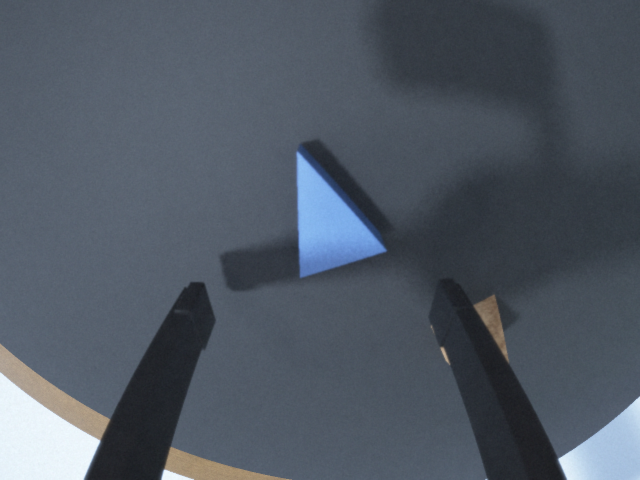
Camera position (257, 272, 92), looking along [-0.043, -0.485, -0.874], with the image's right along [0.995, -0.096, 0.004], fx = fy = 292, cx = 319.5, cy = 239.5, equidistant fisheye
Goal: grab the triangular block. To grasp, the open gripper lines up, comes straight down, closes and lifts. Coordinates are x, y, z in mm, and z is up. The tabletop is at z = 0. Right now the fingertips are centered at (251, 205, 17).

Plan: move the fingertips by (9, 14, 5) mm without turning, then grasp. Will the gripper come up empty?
Yes.
